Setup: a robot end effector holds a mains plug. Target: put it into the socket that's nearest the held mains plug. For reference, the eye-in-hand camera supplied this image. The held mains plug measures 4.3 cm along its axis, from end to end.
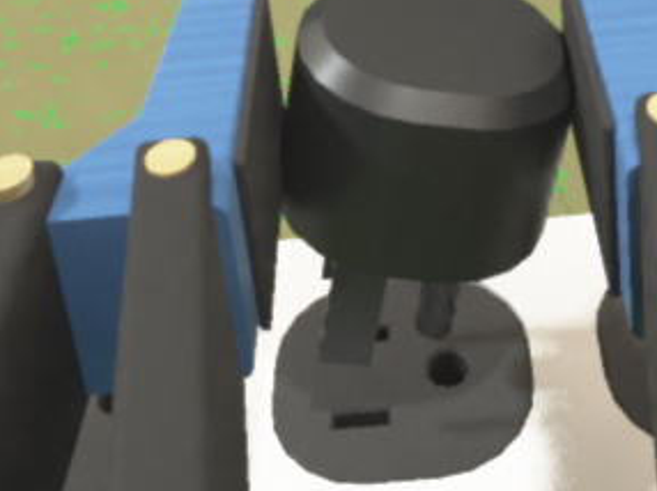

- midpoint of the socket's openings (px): (402, 371)
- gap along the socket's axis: 11 mm
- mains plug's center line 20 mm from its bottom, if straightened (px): (369, 194)
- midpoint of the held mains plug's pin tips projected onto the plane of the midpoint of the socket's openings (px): (393, 385)
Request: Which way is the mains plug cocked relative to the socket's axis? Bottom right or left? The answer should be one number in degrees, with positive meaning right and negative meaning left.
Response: -14
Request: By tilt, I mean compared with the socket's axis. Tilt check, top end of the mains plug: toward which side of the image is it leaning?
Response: Right
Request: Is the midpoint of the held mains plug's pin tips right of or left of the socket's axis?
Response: left
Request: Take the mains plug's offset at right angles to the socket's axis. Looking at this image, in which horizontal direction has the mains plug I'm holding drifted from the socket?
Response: To the left.
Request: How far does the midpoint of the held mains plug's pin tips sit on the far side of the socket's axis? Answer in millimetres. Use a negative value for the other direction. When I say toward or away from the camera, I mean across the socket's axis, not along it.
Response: -2
